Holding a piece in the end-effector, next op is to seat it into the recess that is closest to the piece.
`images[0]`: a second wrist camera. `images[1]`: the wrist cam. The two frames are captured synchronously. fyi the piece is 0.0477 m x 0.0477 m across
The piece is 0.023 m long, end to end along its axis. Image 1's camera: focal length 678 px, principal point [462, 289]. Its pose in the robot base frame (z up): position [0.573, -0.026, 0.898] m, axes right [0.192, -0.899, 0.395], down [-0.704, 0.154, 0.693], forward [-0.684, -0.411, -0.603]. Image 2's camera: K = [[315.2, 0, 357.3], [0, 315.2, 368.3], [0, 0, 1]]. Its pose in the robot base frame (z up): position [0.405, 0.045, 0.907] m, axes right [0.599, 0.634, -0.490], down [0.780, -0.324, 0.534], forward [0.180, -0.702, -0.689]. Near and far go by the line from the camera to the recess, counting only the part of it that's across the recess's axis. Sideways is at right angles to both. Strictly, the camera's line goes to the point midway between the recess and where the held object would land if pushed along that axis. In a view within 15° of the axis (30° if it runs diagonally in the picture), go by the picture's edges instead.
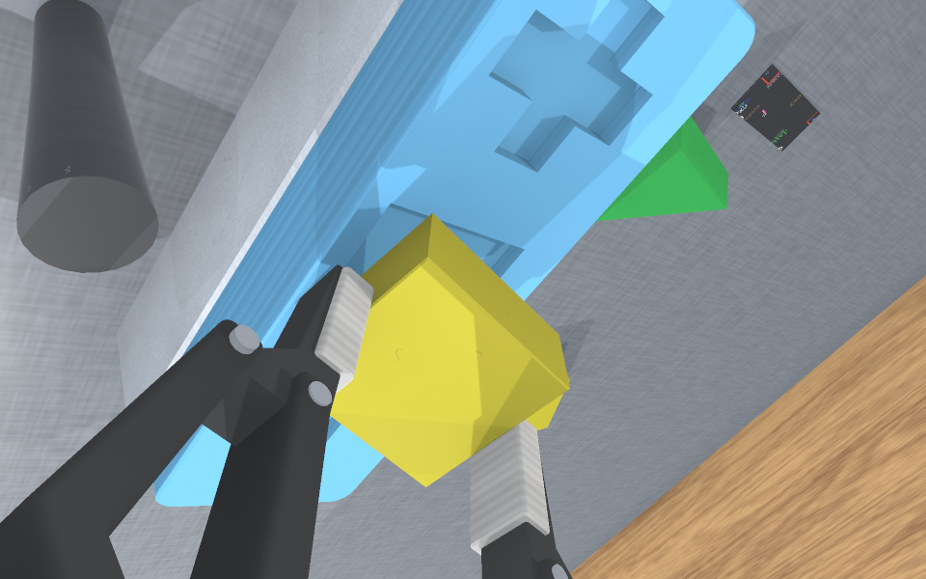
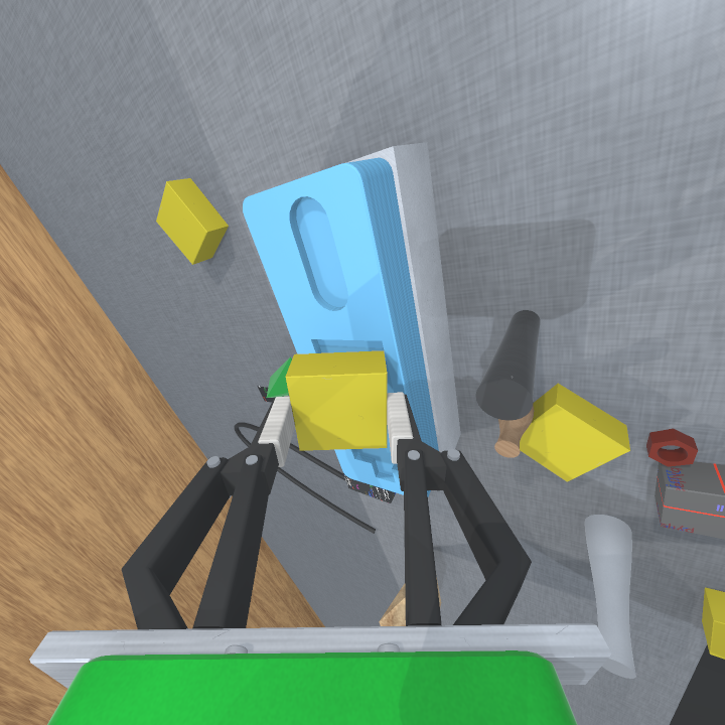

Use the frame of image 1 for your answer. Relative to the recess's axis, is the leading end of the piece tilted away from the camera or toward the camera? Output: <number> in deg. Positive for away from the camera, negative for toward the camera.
25
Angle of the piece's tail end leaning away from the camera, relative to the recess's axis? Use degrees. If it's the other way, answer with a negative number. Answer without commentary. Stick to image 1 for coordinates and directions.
-25
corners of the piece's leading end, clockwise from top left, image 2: [294, 353], [383, 350], [384, 420], [306, 423]
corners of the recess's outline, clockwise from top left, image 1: [390, 202], [524, 249], [428, 361], [292, 340]
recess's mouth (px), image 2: [354, 376]
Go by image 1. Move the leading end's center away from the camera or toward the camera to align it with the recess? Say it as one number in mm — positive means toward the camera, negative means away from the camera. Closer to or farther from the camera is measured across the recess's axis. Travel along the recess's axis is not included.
0
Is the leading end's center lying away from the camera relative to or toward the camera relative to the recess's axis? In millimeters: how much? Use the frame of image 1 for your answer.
0 mm
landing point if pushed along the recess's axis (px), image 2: [354, 376]
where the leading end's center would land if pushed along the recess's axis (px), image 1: [413, 293]
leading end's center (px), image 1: [431, 329]
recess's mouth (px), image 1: [412, 293]
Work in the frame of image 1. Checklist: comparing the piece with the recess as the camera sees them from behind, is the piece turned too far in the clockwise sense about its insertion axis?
Yes
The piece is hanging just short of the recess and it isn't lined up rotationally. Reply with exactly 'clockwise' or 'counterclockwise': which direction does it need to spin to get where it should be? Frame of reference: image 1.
counterclockwise
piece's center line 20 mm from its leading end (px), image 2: [340, 411]
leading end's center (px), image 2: [342, 389]
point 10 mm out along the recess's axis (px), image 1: [425, 319]
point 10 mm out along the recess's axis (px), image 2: [345, 385]
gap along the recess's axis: 14 mm
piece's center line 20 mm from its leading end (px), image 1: [427, 376]
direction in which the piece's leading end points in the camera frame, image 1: [0.01, -0.50, 0.86]
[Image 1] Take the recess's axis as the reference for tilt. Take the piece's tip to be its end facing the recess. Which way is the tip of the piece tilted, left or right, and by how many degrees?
Right, 17 degrees
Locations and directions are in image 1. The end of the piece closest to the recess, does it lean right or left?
It leans right.
